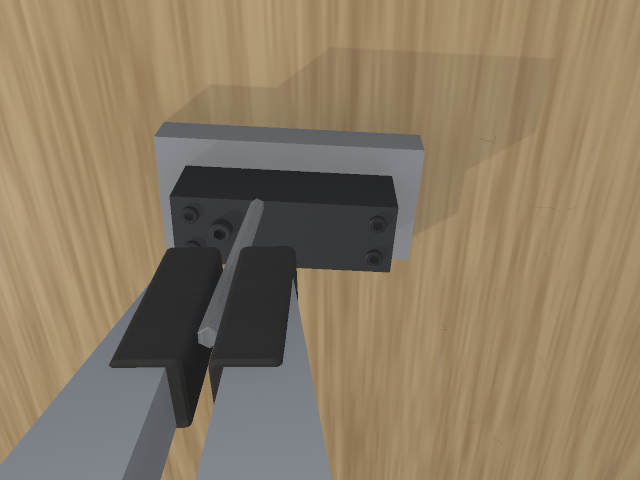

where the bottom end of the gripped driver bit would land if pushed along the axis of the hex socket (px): [263, 178]
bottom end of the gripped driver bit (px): [257, 204]
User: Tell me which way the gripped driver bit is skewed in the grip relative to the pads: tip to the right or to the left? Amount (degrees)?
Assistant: left, 1°
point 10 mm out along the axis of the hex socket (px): [213, 253]
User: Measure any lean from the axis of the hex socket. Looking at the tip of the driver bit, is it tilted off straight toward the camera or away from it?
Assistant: Away
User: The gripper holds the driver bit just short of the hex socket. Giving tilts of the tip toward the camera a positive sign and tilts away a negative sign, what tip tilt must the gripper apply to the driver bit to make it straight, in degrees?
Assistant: +11°
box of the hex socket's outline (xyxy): [213, 229, 225, 240]
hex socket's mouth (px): [219, 234]
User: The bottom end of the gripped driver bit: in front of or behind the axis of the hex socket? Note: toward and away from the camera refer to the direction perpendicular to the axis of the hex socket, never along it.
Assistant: in front
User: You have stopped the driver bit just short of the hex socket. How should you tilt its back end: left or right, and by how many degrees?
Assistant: Right, 3°
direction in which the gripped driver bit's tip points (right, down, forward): [0.01, -0.35, 0.94]
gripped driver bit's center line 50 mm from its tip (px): [226, 289]
